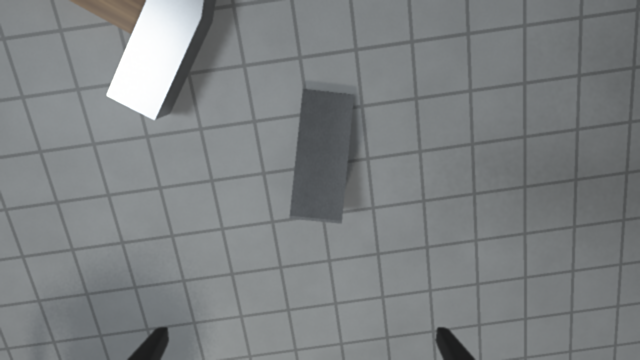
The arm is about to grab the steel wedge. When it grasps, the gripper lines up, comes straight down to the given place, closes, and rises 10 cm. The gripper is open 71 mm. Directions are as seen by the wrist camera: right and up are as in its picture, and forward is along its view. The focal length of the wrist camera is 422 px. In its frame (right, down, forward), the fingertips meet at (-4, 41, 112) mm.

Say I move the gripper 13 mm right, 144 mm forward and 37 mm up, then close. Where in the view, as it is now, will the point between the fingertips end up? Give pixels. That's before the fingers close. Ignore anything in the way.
(333, 186)

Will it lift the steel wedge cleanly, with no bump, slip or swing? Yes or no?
No
